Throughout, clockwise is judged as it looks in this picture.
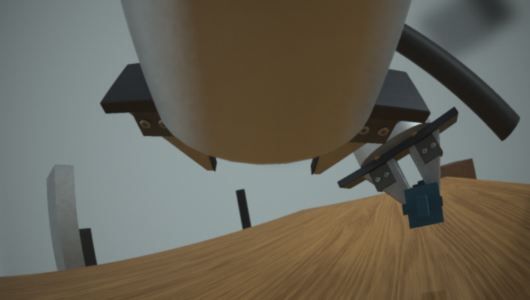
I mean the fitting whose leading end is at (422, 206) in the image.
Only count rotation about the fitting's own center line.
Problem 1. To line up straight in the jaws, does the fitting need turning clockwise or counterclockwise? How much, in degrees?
16° counterclockwise
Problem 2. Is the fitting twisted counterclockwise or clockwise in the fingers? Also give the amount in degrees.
16° clockwise
